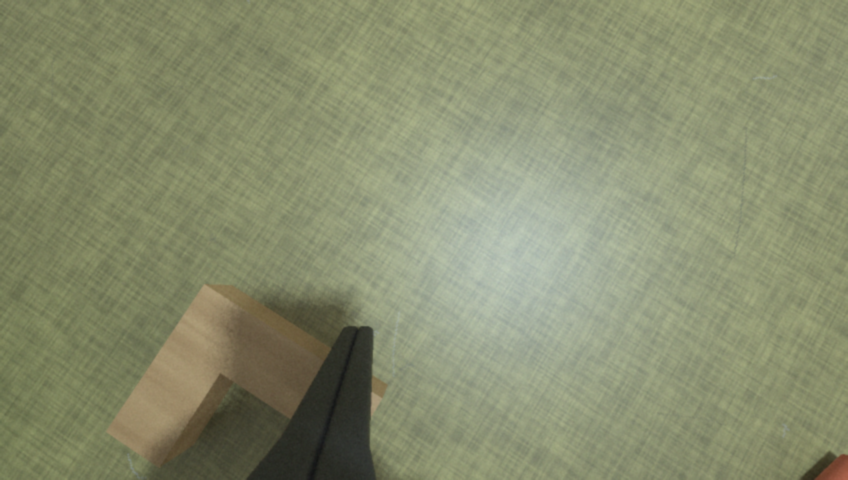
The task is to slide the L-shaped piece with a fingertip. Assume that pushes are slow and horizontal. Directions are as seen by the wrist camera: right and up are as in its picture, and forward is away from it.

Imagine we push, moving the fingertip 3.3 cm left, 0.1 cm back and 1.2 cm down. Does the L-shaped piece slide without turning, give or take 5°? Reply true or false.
false

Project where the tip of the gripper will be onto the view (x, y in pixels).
[268, 366]

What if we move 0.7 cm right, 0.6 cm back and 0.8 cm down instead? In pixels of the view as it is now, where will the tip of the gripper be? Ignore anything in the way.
[376, 357]
